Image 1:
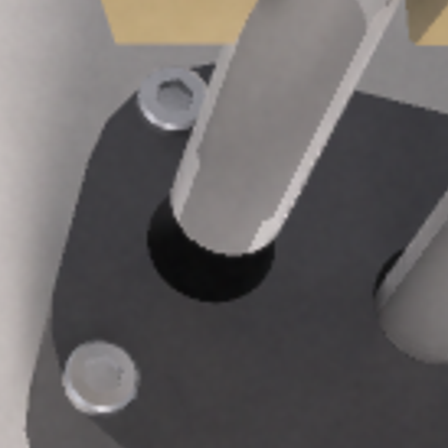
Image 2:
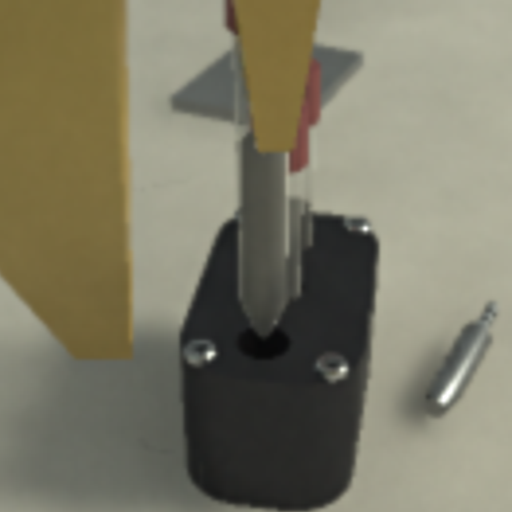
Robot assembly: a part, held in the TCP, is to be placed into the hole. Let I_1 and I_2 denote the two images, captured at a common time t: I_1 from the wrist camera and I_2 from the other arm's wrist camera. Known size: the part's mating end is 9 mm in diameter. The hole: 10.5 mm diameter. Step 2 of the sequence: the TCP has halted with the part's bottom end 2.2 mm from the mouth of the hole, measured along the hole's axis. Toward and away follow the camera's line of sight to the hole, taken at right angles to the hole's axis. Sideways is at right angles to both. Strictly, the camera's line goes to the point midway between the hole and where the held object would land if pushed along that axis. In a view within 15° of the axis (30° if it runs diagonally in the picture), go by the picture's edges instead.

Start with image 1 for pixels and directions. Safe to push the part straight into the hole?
Yes. It's lined up and straight, so guide it straight in.
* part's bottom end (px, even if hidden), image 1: [214, 233]
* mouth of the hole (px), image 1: [211, 241]
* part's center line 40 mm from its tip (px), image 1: [303, 31]
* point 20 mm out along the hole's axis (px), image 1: [249, 155]
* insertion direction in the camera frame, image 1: [0.02, 0.39, 0.92]
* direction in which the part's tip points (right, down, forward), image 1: [0.02, 0.39, 0.92]
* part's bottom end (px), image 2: [263, 333]
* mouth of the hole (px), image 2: [263, 342]
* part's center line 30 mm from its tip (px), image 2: [263, 197]
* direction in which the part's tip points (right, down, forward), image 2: [0.08, 0.76, 0.64]
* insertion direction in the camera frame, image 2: [0.08, 0.76, 0.64]
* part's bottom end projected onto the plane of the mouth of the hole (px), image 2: [263, 342]
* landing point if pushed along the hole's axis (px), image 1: [211, 241]
